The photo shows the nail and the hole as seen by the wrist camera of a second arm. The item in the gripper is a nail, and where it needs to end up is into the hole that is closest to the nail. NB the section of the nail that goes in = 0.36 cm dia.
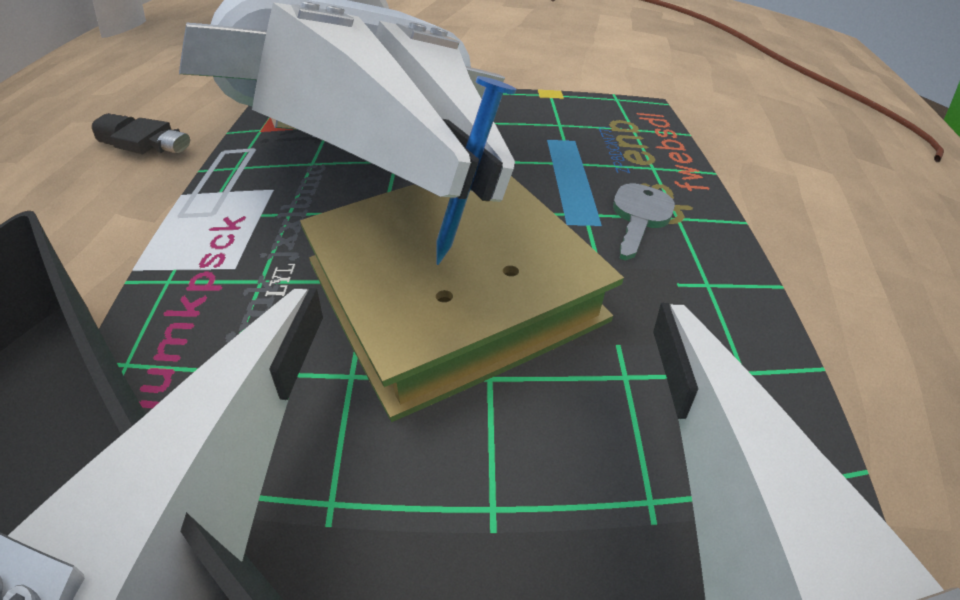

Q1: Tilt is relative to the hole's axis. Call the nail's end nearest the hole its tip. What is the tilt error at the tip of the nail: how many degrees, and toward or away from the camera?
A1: 12° toward the camera
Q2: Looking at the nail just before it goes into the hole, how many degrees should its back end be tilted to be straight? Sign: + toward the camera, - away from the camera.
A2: +12°
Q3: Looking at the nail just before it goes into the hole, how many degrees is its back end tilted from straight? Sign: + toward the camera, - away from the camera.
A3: -12°
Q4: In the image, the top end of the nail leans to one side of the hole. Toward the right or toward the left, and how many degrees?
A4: Toward the right, 18°
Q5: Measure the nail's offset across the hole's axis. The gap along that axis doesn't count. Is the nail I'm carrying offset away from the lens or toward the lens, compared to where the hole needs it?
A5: It's offset toward the lens.
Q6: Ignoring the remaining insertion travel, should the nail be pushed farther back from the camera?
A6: Yes.
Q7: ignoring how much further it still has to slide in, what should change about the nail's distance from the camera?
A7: make it farther
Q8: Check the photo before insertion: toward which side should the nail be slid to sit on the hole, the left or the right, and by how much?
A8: The right, 1.2 mm
